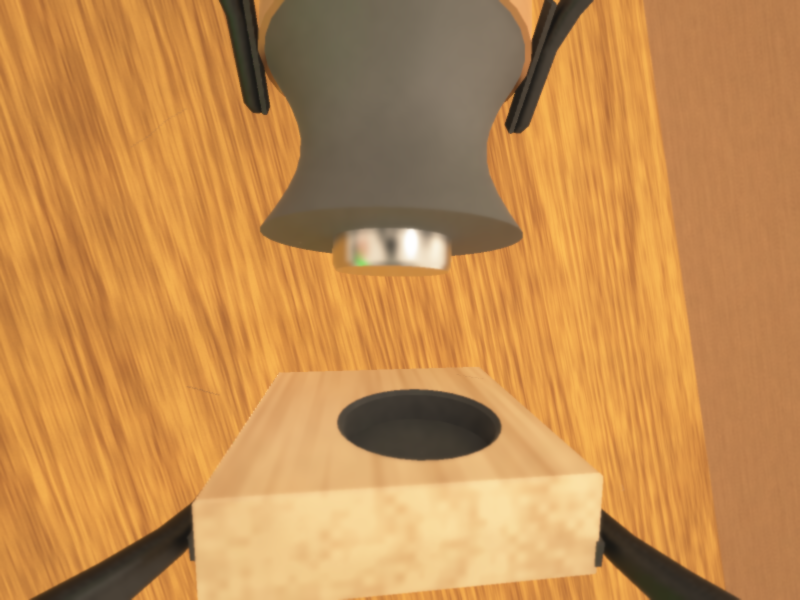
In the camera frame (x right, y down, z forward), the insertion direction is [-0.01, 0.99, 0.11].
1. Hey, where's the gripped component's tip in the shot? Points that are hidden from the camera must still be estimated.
(391, 271)
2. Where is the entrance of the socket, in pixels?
(418, 417)
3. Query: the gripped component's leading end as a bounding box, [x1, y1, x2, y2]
[335, 265, 447, 276]
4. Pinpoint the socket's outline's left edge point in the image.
(343, 416)
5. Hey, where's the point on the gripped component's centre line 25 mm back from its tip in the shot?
(393, 160)
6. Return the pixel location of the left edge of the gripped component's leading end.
(336, 271)
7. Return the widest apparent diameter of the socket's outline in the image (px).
153
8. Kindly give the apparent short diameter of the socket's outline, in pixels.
66
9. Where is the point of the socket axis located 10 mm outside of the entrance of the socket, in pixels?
(419, 368)
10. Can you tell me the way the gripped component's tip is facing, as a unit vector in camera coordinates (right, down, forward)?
[-0.02, 1.00, -0.02]
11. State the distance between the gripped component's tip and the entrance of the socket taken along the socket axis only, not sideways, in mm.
28.1
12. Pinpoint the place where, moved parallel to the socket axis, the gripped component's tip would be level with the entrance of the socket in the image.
(391, 393)
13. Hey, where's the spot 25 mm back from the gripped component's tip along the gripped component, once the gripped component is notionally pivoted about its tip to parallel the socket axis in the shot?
(392, 155)
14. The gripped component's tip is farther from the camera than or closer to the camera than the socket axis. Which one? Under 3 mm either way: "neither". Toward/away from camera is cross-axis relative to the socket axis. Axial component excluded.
Farther
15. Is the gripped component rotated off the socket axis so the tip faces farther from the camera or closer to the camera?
Closer
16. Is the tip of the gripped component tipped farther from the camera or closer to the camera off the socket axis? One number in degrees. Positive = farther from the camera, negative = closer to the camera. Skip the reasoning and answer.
-8
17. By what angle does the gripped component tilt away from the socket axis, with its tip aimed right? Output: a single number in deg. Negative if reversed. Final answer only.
0
